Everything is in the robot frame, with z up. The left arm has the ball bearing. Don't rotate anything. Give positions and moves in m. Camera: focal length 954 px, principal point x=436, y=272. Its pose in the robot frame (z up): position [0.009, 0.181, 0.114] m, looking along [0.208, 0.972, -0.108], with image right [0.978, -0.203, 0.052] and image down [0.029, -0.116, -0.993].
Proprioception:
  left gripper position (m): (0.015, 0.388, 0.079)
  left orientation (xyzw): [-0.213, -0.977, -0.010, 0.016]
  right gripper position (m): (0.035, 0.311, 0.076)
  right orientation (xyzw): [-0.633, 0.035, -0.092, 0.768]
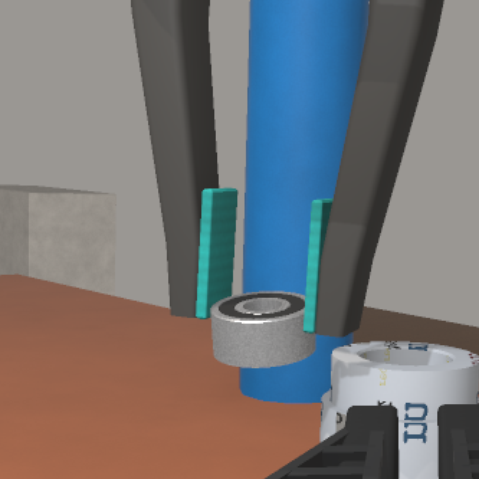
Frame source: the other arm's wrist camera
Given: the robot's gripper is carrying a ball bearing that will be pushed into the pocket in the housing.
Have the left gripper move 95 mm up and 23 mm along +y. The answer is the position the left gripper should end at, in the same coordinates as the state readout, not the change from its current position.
(0.015, 0.411, 0.174)
